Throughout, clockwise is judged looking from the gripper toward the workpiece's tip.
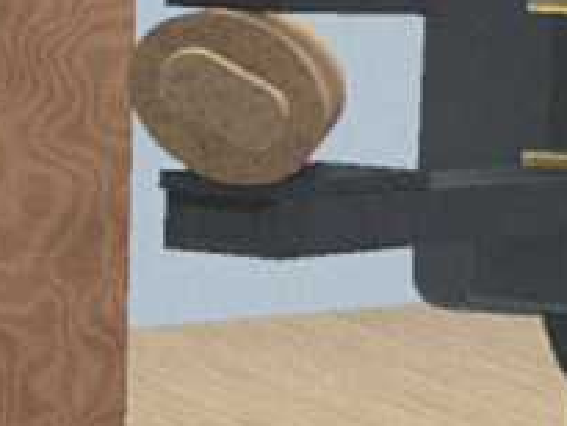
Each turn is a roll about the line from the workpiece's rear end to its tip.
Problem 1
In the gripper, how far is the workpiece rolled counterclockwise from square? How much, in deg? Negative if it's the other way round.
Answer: 27.5
